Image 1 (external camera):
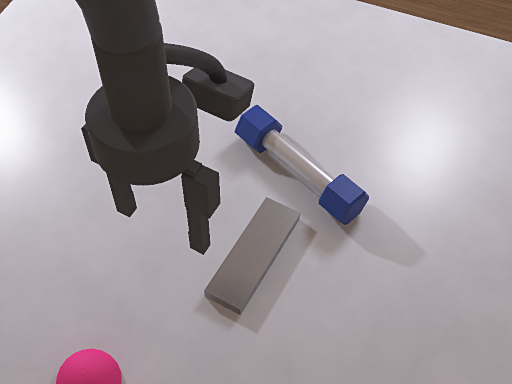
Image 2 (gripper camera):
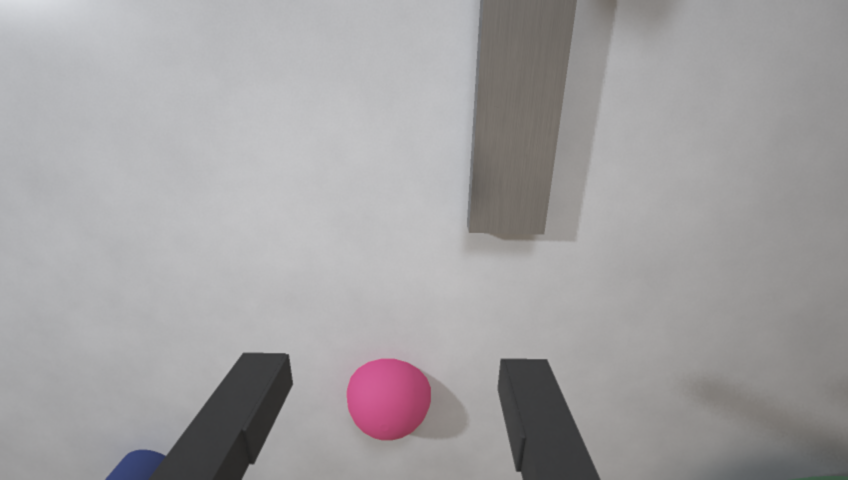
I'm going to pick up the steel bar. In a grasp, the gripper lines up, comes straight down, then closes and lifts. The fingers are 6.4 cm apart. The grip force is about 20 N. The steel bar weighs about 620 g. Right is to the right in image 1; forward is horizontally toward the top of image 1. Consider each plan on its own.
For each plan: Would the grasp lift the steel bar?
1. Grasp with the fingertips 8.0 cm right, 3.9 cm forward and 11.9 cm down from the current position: Yes.
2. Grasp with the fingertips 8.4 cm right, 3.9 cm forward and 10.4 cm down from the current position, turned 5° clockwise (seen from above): No.
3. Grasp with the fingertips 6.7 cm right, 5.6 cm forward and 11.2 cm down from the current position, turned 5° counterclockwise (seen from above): No.
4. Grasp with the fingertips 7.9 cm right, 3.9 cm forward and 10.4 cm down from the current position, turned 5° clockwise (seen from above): No.
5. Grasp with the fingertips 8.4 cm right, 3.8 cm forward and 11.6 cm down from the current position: Yes.
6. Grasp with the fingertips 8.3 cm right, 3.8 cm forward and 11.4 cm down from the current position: Yes.
